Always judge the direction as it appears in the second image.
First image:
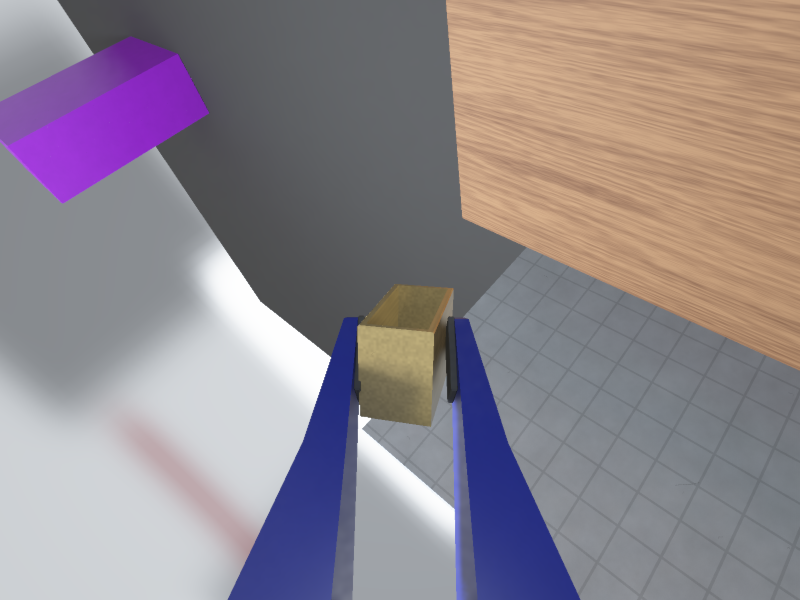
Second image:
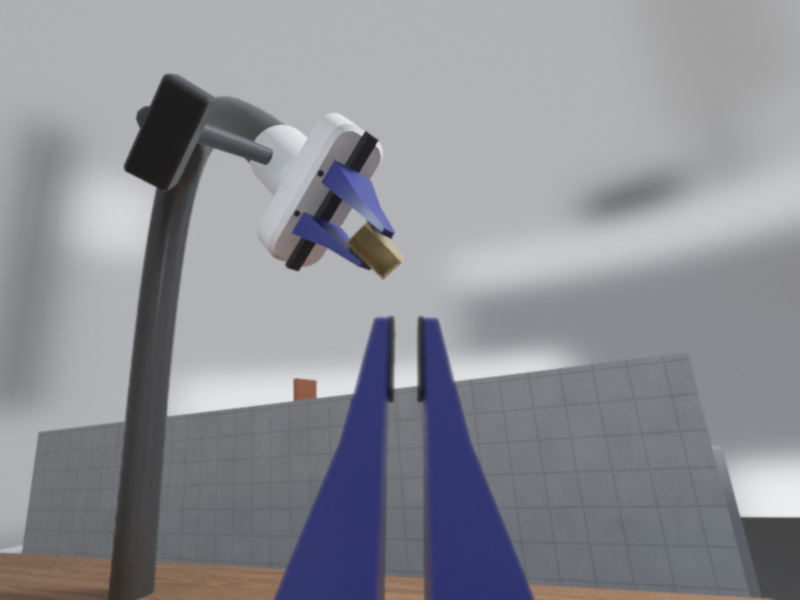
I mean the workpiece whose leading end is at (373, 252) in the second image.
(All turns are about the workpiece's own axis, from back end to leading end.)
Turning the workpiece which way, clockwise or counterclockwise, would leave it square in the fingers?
counterclockwise
